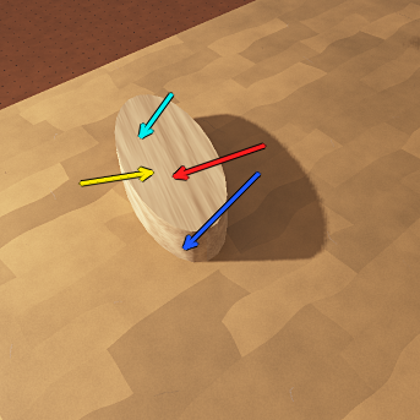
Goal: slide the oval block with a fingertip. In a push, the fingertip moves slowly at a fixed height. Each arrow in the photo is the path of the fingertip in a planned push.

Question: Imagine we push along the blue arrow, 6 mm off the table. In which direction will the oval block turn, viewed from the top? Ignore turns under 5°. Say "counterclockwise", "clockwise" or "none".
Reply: clockwise
